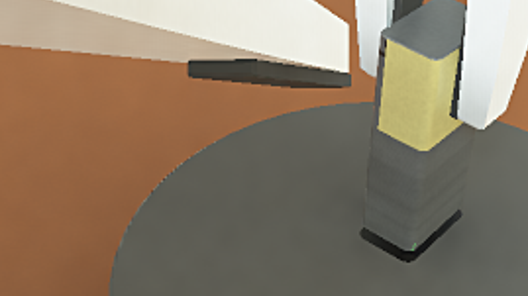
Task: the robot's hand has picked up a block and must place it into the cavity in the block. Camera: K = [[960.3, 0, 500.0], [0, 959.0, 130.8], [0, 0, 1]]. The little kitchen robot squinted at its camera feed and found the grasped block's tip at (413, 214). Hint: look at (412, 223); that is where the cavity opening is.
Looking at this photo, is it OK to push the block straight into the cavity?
Yes. It's lined up and straight, so slide it straight in.
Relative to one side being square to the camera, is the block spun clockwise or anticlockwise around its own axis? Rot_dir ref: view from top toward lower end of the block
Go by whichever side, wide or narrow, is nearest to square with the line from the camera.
clockwise
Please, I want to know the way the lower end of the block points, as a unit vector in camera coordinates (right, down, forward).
[-0.16, 0.79, 0.59]
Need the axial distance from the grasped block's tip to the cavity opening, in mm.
3 mm
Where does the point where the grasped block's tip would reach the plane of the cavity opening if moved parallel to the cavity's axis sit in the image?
(412, 223)
